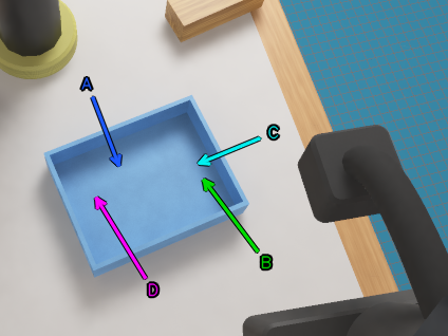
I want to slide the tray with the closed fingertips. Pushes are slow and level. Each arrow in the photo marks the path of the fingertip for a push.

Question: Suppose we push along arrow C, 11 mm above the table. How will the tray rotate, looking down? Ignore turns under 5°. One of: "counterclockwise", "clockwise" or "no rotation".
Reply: no rotation
